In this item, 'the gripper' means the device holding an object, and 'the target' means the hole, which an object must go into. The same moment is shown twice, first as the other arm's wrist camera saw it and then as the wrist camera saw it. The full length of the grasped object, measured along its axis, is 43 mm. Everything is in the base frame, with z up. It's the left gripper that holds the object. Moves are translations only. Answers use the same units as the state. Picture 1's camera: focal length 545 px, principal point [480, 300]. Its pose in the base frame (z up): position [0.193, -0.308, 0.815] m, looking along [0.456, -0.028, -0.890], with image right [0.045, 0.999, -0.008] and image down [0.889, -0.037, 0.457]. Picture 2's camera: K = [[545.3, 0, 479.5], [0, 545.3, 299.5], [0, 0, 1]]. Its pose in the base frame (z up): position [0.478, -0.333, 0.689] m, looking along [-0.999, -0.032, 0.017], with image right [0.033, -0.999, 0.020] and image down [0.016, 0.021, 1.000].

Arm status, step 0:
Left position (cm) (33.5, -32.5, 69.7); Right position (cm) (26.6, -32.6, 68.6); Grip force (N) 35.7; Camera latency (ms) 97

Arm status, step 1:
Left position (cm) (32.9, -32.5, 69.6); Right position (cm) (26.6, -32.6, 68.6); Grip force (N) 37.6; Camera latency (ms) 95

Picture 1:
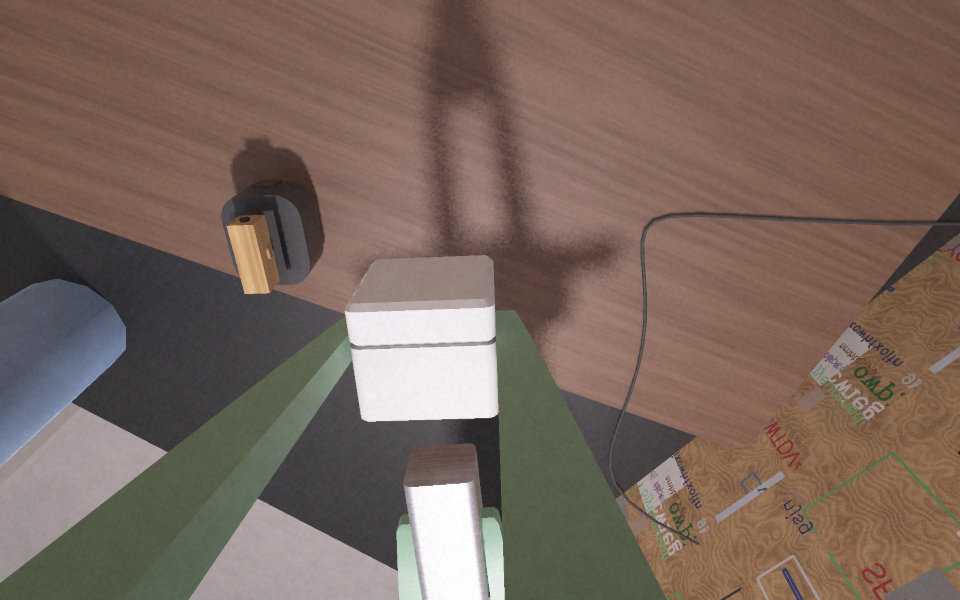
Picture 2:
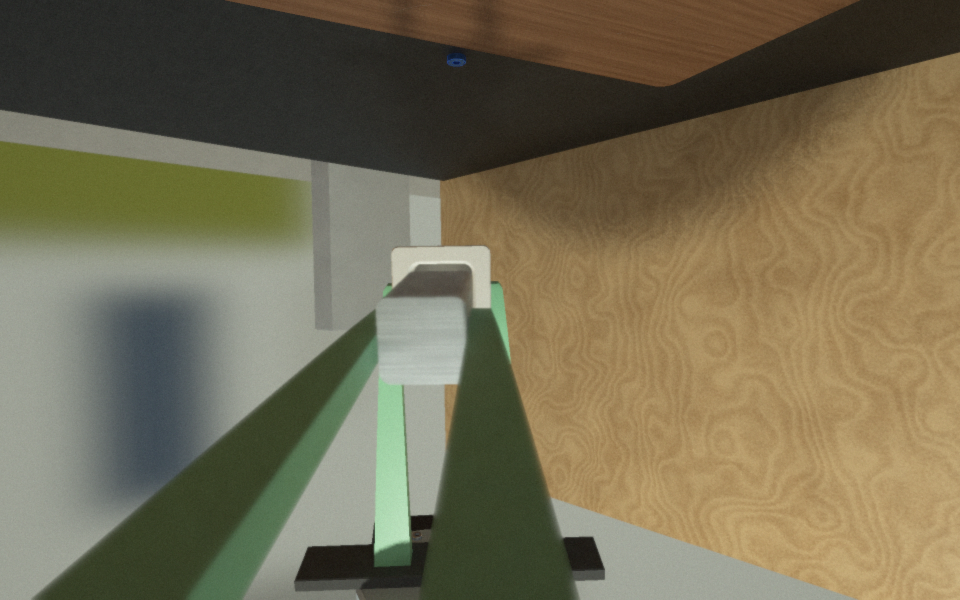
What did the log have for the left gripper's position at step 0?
(33.5, -32.5, 69.7)
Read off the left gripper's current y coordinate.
-32.5
